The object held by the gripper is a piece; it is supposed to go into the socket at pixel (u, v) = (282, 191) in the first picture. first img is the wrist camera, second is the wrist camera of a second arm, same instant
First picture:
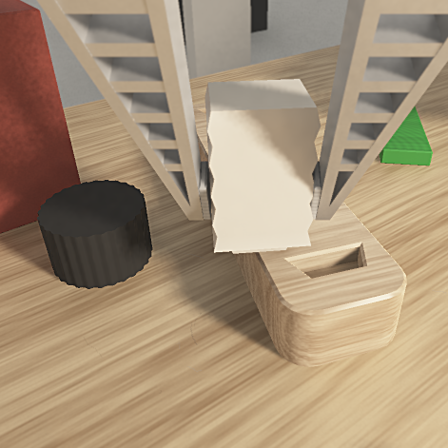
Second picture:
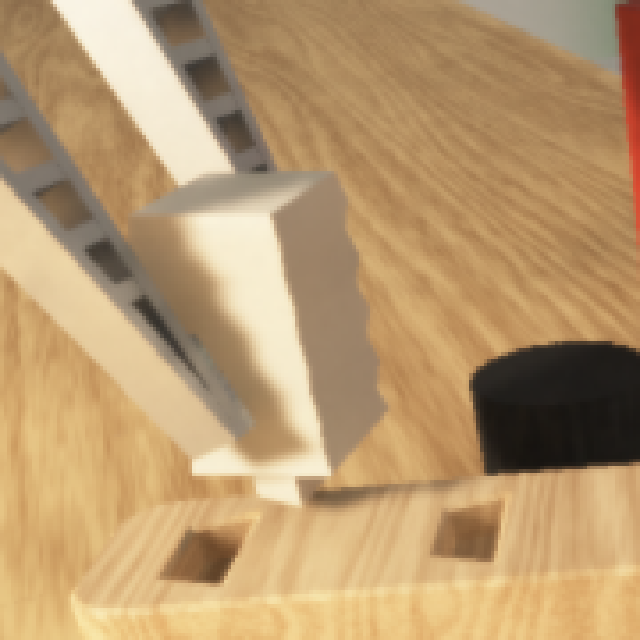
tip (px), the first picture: [257, 243]
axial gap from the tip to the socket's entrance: 2.5 mm
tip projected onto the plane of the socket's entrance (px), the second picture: [307, 490]
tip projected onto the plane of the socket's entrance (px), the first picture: [257, 250]
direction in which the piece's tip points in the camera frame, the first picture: [0.00, 0.84, 0.54]
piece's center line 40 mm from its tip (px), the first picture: [258, 114]
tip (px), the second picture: [303, 476]
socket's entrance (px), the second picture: [471, 527]
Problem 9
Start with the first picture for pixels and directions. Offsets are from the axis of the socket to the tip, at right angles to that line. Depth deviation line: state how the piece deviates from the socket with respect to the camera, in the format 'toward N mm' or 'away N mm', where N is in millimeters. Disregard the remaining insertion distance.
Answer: toward 33.3 mm
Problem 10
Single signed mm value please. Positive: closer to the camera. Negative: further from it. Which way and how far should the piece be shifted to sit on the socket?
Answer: -33.3
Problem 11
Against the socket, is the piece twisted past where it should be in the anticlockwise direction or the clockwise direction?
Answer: clockwise
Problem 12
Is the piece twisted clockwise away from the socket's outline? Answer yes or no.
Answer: Yes
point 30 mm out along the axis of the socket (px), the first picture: [285, 111]
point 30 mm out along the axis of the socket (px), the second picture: [436, 338]
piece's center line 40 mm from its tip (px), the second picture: [244, 229]
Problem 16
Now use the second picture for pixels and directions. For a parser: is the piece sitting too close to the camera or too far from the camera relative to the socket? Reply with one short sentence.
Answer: It is too far from the camera.
